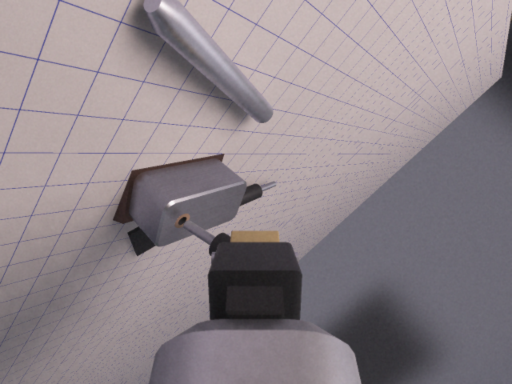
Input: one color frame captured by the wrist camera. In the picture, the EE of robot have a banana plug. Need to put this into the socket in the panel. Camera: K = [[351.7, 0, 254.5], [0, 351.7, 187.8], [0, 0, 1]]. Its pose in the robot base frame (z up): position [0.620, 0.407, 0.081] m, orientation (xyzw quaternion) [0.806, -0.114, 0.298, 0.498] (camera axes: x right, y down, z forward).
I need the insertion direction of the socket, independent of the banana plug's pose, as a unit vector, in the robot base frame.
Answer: [-0.11, -0.21, -0.97]
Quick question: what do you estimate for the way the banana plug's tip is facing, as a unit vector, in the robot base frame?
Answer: [-0.26, -0.32, -0.91]
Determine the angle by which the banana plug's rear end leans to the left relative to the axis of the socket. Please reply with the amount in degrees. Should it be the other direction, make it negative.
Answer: -10
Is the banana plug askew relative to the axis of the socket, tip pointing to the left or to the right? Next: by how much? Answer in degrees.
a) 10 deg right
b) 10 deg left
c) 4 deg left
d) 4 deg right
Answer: b
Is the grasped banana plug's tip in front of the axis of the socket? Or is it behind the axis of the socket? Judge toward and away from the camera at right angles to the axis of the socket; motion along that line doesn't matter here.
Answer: in front
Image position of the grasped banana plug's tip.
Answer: (185, 223)
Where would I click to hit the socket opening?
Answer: (182, 220)
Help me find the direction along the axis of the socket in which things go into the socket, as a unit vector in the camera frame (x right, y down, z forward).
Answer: [-0.69, -0.56, 0.46]
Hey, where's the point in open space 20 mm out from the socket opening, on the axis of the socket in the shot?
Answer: (212, 251)
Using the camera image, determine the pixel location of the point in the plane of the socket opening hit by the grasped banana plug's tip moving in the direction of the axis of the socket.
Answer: (180, 218)
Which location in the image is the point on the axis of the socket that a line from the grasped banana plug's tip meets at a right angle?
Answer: (187, 226)
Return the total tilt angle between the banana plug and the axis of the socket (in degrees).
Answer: 11 deg
